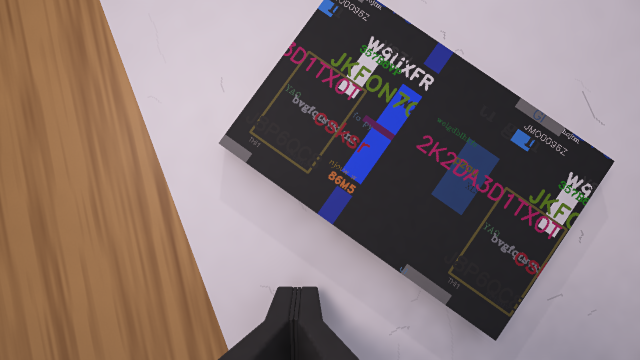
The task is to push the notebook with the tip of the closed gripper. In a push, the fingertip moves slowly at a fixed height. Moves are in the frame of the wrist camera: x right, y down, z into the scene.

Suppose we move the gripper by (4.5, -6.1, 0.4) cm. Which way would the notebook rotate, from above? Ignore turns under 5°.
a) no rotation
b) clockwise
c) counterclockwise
a

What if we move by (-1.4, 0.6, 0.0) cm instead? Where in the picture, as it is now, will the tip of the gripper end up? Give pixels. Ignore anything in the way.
(263, 325)
